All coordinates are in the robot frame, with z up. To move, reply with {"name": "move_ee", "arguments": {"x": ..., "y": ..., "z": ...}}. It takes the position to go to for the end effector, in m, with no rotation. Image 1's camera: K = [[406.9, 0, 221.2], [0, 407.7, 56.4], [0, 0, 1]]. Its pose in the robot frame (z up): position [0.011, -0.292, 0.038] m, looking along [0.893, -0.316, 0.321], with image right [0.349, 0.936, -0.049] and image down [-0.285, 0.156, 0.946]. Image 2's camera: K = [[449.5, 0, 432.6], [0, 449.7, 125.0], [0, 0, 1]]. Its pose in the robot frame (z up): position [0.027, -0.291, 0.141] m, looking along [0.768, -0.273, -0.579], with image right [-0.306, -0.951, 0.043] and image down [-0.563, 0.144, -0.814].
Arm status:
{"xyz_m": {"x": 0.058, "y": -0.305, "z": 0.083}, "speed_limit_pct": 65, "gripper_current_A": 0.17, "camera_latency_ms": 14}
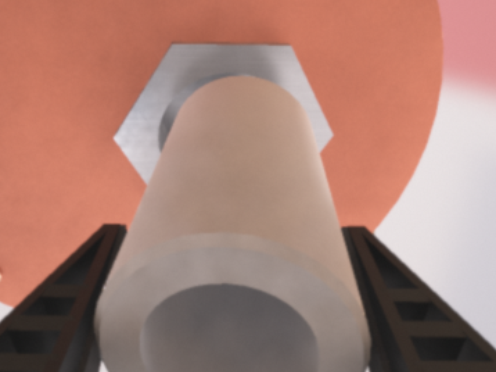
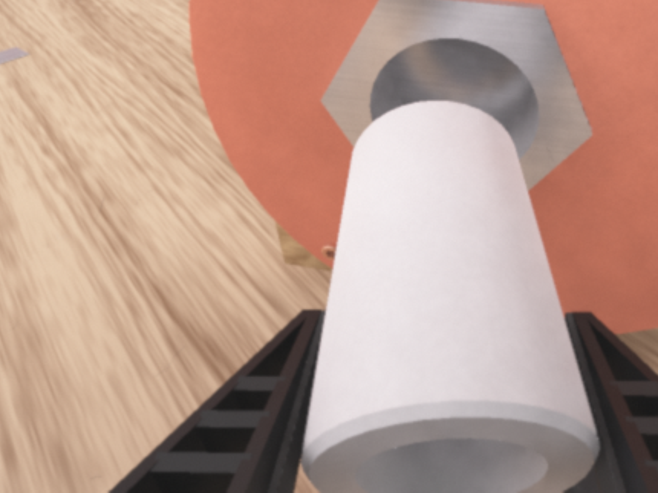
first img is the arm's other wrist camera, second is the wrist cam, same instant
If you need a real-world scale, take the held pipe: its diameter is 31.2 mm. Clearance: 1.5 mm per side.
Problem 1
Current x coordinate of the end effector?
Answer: 0.058
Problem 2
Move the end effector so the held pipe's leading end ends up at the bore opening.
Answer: {"name": "move_ee", "arguments": {"x": 0.067, "y": -0.311, "z": 0.088}}
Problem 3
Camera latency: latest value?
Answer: 14 ms
